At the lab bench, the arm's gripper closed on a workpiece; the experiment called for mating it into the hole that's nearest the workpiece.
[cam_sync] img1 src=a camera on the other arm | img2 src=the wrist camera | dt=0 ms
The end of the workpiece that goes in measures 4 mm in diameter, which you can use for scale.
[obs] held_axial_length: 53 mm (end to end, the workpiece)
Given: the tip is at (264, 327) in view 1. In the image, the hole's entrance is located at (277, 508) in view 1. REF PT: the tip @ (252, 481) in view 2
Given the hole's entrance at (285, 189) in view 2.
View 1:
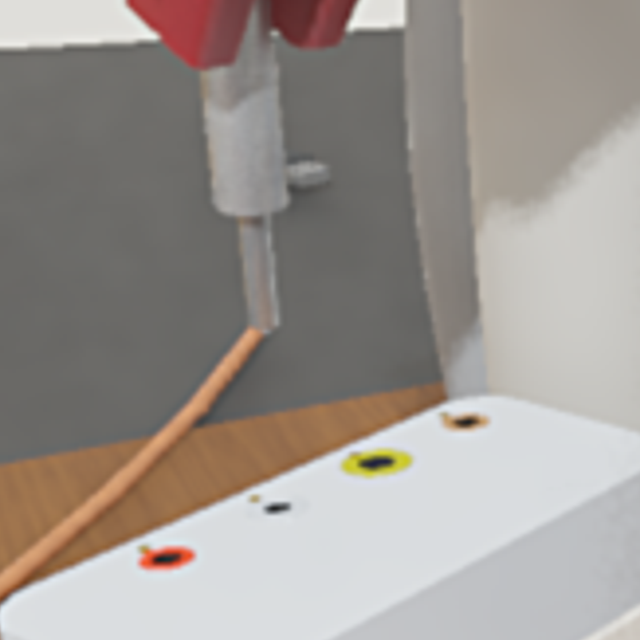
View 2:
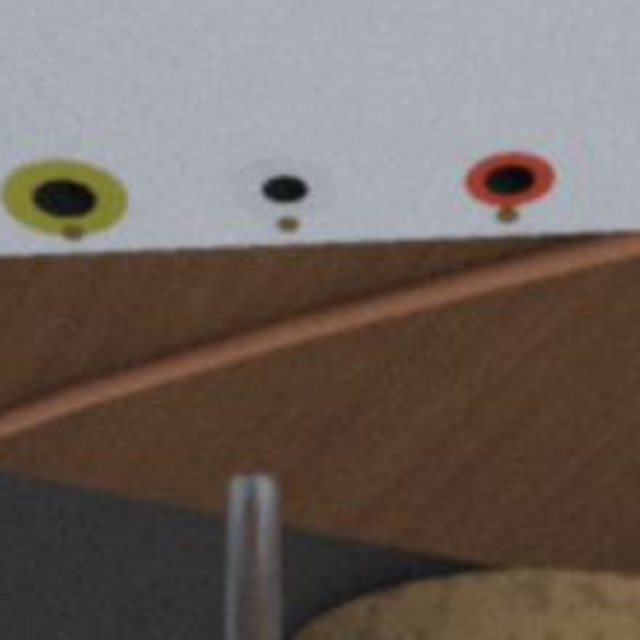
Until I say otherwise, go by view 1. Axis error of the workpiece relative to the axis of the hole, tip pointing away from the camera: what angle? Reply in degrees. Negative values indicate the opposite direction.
4
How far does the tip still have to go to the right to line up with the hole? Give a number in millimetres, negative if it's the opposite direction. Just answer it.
-1.6
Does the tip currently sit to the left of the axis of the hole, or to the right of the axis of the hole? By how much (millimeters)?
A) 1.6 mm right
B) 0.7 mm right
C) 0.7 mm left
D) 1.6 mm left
A
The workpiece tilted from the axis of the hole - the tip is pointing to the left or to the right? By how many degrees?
2° left
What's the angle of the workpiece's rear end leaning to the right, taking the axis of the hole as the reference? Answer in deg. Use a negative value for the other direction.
2
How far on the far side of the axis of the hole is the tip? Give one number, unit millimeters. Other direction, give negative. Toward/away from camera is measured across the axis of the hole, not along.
2.5
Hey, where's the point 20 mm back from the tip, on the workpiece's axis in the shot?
(250, 189)
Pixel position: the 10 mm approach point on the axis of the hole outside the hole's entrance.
(268, 444)
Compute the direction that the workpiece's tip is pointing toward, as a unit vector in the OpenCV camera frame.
[-0.03, 0.88, 0.48]
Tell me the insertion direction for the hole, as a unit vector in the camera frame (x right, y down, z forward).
[0.01, 0.90, 0.43]
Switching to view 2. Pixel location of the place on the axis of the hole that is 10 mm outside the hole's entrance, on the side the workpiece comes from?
(286, 286)
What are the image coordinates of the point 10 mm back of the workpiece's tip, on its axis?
(252, 609)
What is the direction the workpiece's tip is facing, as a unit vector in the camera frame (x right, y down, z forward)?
[0.00, -0.65, 0.76]
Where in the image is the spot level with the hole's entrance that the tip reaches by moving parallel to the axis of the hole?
(254, 197)
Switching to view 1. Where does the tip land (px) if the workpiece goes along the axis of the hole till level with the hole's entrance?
(287, 499)
